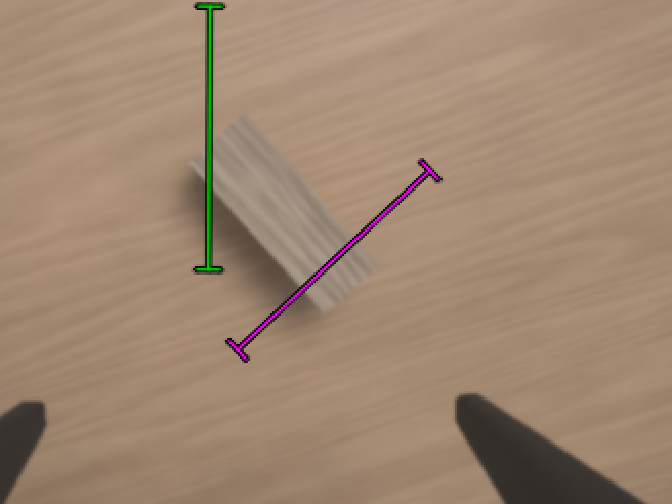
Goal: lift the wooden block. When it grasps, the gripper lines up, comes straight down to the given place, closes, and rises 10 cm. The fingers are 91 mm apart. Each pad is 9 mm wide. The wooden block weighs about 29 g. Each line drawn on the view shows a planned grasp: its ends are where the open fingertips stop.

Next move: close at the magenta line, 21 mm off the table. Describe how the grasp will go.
It's held firmly, and lifts cleanly.
